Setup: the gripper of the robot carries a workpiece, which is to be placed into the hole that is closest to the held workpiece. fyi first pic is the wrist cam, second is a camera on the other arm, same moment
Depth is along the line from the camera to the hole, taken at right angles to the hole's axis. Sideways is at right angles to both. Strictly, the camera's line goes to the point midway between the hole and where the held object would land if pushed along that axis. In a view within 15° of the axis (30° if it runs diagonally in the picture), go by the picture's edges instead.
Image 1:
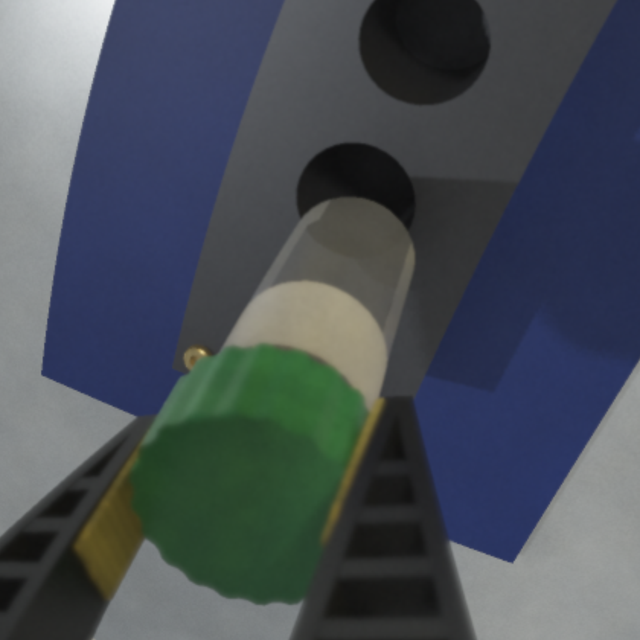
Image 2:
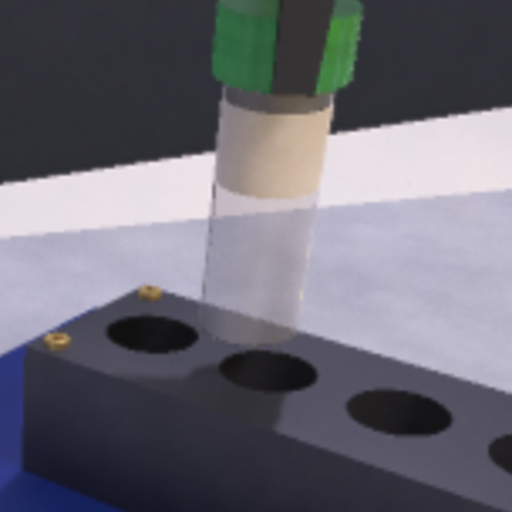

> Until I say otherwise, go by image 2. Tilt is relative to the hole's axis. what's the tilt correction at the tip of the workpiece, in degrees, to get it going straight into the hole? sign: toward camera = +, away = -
+3°
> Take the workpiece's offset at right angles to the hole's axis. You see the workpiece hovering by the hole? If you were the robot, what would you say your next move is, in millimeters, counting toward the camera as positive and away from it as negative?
-1.6 mm
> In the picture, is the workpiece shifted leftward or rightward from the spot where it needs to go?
It's shifted leftward.
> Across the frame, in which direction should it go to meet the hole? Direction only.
right
